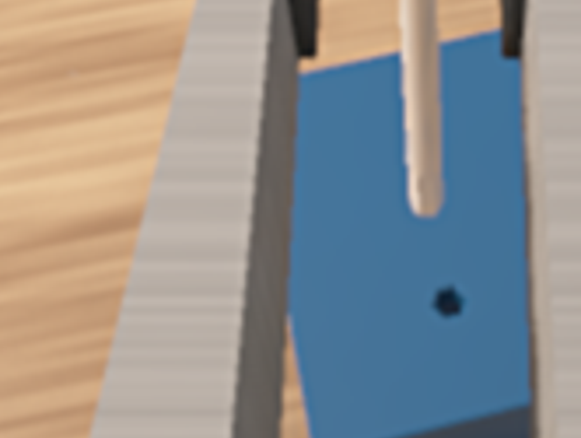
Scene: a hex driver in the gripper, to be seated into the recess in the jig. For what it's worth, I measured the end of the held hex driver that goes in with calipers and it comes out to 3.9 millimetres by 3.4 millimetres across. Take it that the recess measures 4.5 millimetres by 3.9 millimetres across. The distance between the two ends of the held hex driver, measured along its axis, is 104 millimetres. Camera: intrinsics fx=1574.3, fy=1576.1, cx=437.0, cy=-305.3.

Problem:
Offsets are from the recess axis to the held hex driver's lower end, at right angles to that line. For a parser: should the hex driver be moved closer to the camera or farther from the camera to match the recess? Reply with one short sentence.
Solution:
It should be moved farther from the camera.
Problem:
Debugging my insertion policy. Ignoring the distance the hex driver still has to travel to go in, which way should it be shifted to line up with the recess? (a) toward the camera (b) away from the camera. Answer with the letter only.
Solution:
b
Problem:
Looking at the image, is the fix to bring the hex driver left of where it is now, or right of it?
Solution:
The fix is to bring it right.
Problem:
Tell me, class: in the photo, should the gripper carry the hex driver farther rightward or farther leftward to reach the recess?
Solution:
It should carry it farther rightward.
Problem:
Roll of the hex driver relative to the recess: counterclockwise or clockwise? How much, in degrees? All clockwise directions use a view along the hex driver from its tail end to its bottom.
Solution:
Can't tell exactly from this view: somewhere between 34° clockwise and 3° clockwise. I'd look again from closer, or from another side.
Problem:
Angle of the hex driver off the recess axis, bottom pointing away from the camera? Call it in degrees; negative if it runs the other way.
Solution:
-1
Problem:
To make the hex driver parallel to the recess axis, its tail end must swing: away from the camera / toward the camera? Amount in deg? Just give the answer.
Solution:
Toward, 1°
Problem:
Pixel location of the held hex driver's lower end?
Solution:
(426, 204)
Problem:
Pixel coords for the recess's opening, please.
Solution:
(450, 301)
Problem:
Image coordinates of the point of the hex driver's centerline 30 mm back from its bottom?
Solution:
(421, 70)
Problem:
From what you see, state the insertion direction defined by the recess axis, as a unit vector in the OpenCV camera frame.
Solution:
[0.03, 0.70, 0.71]
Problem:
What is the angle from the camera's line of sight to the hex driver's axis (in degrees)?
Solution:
28°
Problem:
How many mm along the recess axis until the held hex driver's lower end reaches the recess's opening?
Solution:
38 mm
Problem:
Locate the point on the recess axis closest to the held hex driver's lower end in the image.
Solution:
(443, 171)
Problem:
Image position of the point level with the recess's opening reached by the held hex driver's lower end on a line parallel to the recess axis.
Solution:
(435, 332)
